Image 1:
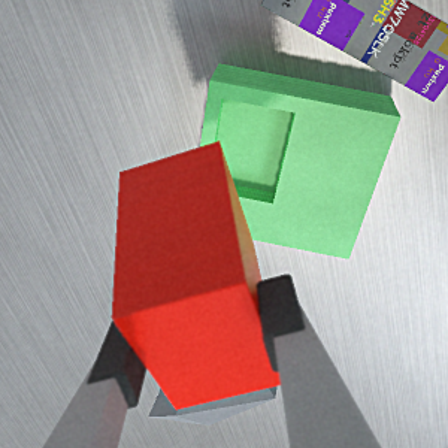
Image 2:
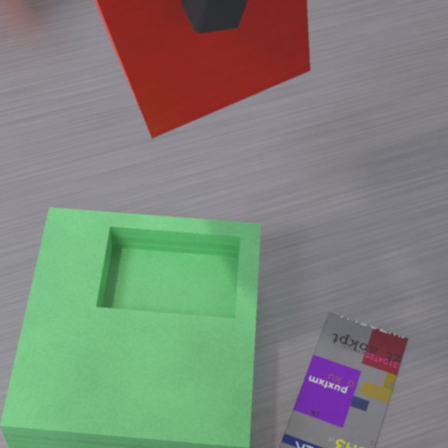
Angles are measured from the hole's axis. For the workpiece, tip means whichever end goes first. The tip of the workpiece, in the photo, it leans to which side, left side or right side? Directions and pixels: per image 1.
left
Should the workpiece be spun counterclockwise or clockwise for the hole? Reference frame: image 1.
Clockwise
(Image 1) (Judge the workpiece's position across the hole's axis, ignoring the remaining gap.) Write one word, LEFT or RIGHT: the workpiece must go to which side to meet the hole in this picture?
RIGHT
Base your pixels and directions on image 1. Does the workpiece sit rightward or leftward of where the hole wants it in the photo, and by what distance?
Leftward, 14 mm
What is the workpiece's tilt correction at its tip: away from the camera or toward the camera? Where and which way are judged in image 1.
The tip needs 7.6° away from the camera.
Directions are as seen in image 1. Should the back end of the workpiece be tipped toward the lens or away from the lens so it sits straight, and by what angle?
Toward the lens, 7.6°
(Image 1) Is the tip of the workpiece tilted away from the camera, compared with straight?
No
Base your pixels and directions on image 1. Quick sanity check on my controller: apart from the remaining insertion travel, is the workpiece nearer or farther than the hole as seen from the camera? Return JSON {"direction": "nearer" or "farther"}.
{"direction": "nearer"}
